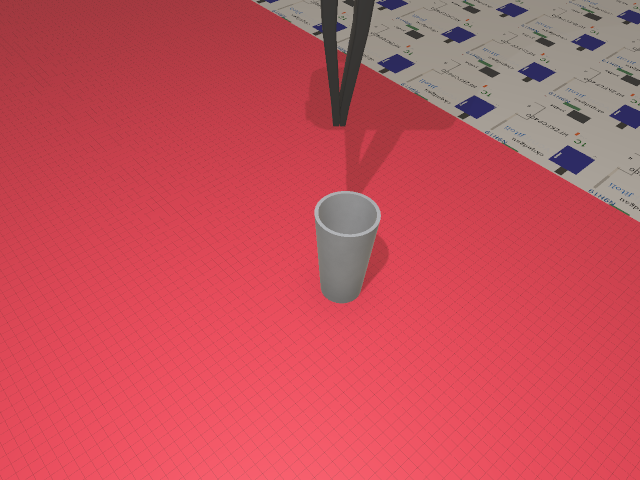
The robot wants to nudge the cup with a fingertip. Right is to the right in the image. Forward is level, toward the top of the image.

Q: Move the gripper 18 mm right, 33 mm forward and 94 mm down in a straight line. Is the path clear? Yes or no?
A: Yes
